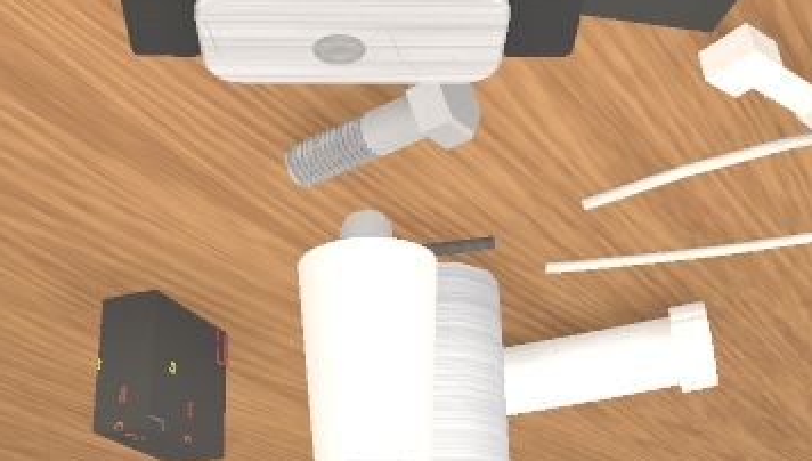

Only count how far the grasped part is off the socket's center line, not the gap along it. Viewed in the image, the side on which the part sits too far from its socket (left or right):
Right

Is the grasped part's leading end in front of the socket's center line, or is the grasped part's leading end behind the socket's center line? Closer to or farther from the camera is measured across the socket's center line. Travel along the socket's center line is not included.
Behind

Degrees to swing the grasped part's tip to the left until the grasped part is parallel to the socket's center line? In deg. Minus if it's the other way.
-1
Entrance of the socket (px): (339, 50)
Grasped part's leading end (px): (365, 218)
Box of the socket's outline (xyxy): [312, 34, 365, 65]
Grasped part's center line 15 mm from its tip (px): (369, 351)
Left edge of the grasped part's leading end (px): (346, 219)
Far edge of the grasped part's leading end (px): (365, 227)
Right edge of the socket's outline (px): (365, 50)
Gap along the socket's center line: 18.6 mm
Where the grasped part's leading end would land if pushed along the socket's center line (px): (365, 75)
